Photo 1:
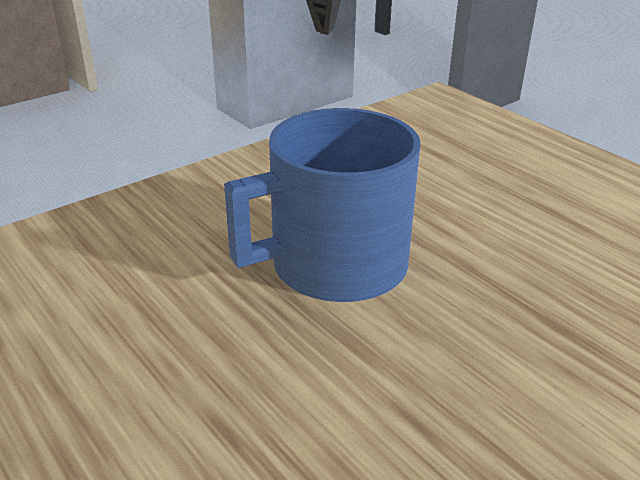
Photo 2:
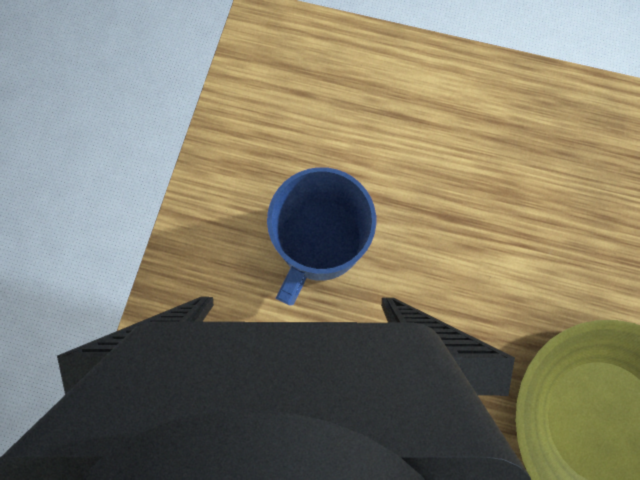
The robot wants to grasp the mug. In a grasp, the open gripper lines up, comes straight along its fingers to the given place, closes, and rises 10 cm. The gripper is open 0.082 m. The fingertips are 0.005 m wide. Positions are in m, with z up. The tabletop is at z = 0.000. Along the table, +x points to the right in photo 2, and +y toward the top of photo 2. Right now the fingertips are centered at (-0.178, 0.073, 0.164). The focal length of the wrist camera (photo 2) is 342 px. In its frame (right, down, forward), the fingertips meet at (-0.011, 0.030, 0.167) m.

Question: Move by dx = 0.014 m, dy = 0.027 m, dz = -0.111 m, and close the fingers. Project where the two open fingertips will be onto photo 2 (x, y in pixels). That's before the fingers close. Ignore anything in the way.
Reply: (272, 268) and (372, 268)

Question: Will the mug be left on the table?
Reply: No.

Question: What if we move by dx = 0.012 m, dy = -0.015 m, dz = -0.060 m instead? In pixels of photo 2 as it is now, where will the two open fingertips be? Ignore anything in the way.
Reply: (258, 324) and (383, 324)

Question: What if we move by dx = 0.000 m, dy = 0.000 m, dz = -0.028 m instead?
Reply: (228, 301) and (372, 301)

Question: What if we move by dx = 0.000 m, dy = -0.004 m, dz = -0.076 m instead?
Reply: (245, 307) and (361, 307)

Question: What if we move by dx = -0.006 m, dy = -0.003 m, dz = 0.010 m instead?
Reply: (193, 307) and (371, 308)
